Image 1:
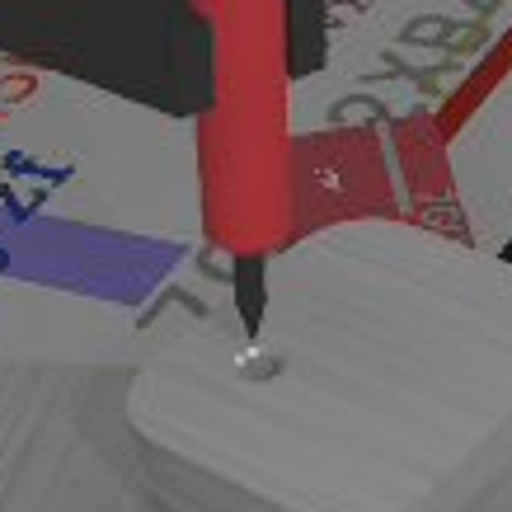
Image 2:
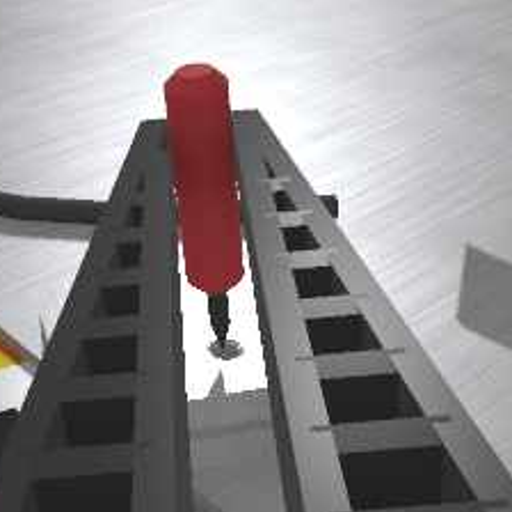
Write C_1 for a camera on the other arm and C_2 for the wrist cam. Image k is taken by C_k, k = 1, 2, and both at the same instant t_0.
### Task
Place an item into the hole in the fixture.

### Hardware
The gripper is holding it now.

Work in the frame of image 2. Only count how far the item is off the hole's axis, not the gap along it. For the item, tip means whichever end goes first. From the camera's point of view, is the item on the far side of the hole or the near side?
The near side

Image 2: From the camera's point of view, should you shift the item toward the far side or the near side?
The far side

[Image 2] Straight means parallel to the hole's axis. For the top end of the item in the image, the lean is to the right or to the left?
left

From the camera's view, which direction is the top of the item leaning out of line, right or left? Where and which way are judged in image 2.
Left

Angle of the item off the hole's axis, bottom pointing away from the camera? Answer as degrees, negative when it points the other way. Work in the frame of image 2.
0.9

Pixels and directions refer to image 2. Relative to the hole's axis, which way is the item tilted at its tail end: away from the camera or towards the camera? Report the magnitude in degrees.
0.9 degrees towards

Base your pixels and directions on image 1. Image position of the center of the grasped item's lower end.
[253, 340]

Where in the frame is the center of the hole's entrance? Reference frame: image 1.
[259, 363]

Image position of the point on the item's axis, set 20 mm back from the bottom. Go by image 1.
[244, 186]

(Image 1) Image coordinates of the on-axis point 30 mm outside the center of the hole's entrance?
[219, 140]

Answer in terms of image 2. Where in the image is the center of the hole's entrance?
[226, 348]

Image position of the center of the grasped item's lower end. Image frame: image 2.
[222, 347]

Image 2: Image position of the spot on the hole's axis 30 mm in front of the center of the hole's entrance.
[232, 195]

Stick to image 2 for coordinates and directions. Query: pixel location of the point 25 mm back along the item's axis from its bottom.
[209, 221]

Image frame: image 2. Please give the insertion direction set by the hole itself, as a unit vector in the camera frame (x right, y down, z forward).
[0.01, 0.88, 0.47]

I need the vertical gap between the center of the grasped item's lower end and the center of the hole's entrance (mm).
2

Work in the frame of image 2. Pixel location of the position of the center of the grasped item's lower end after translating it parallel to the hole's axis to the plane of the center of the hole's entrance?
[222, 356]

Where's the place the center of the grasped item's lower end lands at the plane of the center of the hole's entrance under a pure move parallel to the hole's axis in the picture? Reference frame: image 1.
[255, 352]

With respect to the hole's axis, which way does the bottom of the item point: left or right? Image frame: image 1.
left
